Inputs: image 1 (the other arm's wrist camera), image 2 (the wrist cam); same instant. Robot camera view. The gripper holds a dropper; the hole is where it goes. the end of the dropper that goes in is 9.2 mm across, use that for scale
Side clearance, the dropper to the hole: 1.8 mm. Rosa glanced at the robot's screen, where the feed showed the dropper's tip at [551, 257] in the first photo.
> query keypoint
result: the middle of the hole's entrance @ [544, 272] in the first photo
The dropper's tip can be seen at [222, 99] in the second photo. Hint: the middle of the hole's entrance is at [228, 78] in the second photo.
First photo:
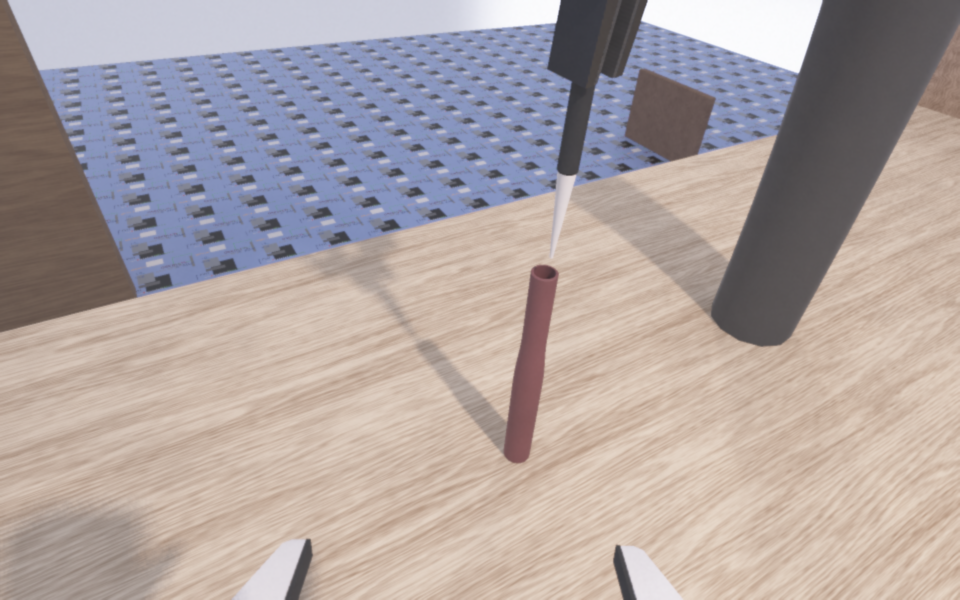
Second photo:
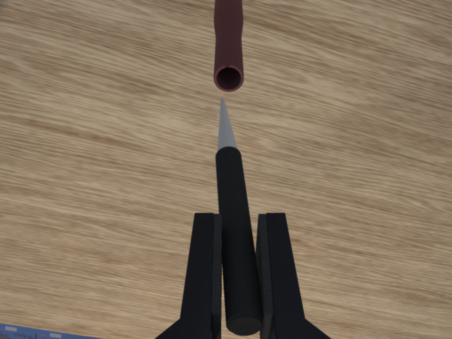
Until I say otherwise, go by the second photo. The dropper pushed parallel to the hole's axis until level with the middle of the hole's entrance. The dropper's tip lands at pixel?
[222, 86]
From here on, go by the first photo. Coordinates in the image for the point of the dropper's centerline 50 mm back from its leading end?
[567, 169]
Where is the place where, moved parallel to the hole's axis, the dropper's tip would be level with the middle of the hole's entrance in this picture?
[547, 278]
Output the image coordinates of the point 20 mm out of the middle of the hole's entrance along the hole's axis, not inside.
[549, 242]
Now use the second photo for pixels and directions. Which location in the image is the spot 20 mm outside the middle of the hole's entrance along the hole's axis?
[228, 97]
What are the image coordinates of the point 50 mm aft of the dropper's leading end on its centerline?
[228, 157]
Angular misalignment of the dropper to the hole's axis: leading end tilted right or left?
left
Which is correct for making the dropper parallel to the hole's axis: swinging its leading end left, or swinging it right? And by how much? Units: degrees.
right, 3 degrees
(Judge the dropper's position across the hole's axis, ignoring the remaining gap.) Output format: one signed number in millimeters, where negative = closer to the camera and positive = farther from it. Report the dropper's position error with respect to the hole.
4.5
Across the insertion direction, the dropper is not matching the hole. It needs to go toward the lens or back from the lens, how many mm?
Toward the lens, 4.5 mm.
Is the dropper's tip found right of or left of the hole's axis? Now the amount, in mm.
left, 3.1 mm
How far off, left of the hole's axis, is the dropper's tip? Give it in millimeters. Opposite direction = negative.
+3.1
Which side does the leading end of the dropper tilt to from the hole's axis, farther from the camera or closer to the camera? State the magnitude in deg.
farther, 1 degree
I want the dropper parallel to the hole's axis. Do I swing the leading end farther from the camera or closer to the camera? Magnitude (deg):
closer, 1 degree
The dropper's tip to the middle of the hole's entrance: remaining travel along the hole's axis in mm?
13.8 mm
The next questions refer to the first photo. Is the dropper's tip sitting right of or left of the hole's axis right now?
right
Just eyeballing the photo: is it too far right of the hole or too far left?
It's too far right.
